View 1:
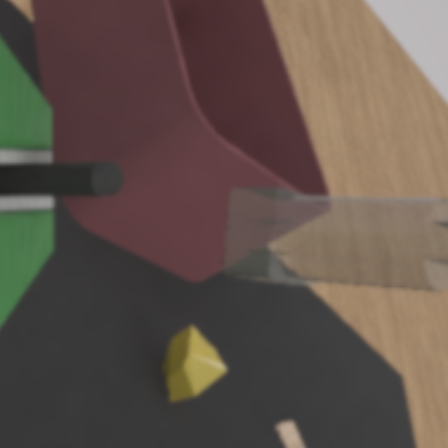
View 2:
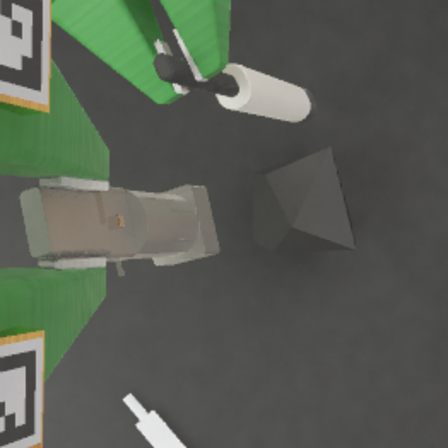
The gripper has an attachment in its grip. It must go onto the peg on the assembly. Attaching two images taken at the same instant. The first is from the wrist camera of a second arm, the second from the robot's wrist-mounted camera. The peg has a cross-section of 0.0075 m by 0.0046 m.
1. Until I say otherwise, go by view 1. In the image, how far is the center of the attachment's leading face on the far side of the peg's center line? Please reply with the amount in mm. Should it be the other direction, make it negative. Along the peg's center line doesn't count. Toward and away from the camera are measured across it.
40.4
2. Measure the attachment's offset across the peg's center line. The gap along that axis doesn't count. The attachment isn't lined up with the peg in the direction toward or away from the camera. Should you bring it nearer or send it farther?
Nearer
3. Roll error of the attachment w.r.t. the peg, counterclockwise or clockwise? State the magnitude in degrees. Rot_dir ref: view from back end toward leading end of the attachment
clockwise, 10 deg
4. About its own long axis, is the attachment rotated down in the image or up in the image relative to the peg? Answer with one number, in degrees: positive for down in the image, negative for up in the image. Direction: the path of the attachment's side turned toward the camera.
-10
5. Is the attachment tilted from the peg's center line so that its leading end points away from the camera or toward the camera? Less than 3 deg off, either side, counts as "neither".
away
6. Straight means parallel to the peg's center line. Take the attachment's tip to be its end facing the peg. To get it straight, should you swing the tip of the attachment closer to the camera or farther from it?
closer
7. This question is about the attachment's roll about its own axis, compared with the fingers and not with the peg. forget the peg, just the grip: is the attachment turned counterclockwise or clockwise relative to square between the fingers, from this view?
counterclockwise
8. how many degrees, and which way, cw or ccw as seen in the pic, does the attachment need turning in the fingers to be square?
16° cw
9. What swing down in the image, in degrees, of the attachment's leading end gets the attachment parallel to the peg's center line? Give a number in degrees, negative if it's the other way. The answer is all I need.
1
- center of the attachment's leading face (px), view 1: (251, 236)
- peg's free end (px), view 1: (112, 178)
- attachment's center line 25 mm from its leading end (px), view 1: (400, 243)
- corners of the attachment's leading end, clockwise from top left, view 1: (229, 186), (280, 201), (271, 282), (220, 274)
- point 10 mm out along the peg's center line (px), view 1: (178, 177)
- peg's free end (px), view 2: (162, 66)
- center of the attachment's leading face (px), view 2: (188, 226)
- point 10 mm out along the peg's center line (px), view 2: (143, 61)
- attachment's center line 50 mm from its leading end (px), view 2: (66, 223)
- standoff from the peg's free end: 2.3 mm
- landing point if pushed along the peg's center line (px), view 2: (192, 225)
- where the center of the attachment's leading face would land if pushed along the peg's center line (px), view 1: (239, 235)
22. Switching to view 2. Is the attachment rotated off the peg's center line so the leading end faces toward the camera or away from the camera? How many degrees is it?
toward, 4 deg
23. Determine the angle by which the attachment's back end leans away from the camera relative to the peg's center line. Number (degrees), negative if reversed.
4
